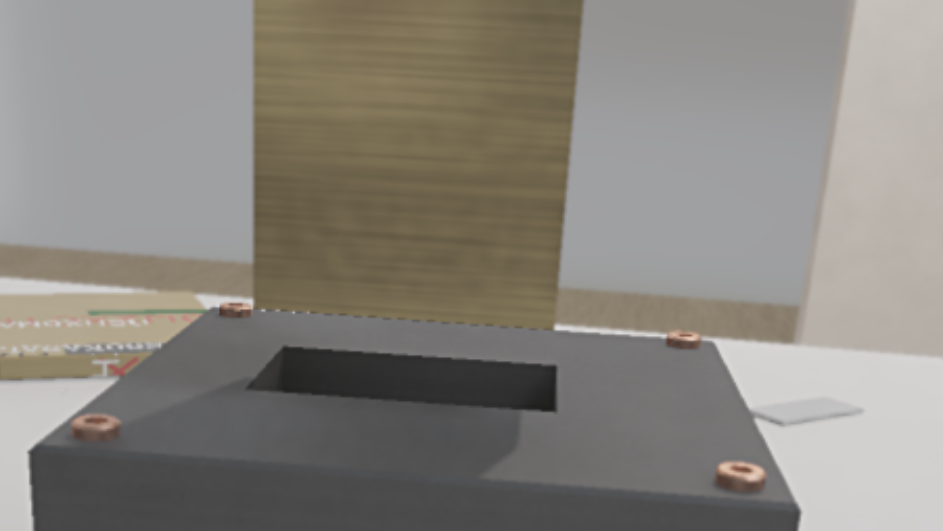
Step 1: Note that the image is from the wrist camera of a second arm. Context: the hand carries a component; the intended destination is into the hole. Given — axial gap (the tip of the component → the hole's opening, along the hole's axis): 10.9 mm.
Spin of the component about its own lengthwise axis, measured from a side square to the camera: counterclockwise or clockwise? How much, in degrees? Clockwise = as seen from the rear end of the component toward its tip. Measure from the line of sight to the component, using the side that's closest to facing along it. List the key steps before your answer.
Across its tip, its midline runs from x=272, y=292 to x=556, y=312
Square to the camera, that would run from x=269, y=295 to x=555, y=309
So it's rolled about 6° clockwise
Final answer: Clockwise, 6°
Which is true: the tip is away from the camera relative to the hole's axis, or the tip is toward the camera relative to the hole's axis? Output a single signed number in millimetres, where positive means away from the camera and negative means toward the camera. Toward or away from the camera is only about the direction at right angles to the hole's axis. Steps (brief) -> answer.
Tip at x=412, y=302, hole at x=409, y=376
Gap along the axis ≈ 10.9 mm
Pushed straight in, it lands at x=408, y=390
Its miss has a component of 13.7 px toward the camera
Scale that way ≈ 1.97 px/mm
Offset = 13.7 / 1.97 = 7.0 mm
Final answer: -7.0
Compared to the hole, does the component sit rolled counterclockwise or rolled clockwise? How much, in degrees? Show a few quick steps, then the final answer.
Across its tip, its midline runs from x=272, y=292 to x=556, y=312
Matched to the hole, that would run from x=271, y=293 to x=556, y=312
So it's rolled about 1° clockwise
Final answer: Clockwise, 1°
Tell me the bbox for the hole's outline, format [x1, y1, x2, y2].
[244, 346, 557, 412]
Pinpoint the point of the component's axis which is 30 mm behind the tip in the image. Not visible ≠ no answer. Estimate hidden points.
x=425, y=36
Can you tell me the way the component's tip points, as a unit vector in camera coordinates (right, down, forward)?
[-0.05, 0.92, 0.38]
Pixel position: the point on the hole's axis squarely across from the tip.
x=413, y=292
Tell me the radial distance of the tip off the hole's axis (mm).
7.0 mm
